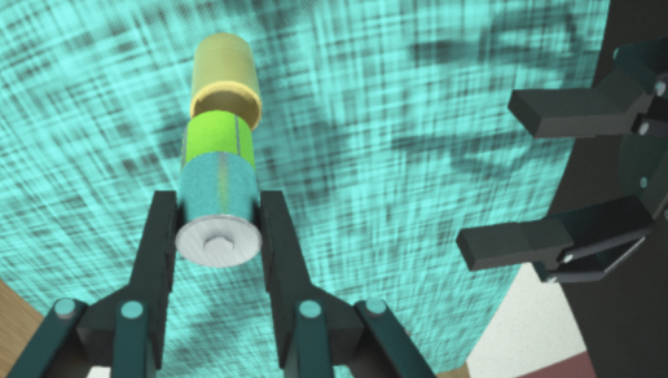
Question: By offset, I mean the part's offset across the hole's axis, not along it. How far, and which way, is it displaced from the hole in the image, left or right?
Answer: 4 mm left
